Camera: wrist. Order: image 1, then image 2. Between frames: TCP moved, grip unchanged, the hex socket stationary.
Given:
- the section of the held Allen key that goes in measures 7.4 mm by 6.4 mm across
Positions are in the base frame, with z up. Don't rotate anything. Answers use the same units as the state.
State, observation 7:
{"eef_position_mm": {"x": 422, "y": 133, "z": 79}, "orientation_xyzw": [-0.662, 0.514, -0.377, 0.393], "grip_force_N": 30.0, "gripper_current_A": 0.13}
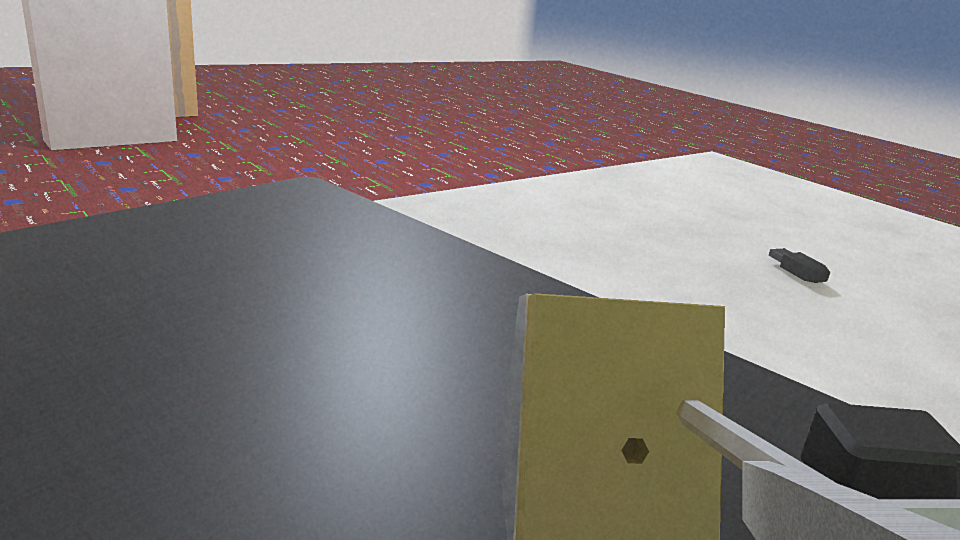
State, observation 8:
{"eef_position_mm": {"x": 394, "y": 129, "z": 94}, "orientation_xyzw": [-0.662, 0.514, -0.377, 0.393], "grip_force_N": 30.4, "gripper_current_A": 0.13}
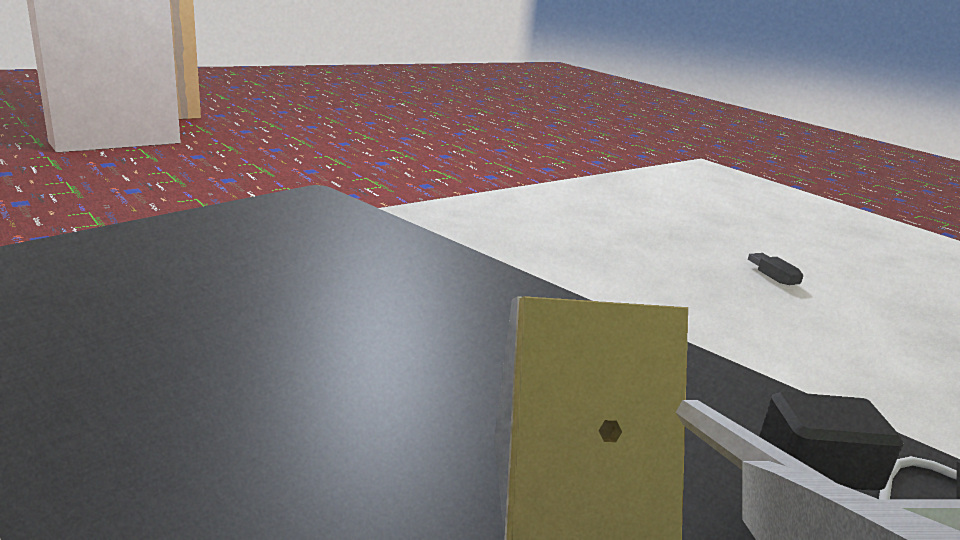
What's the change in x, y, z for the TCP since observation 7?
{"x": -28, "y": -4, "z": 15}
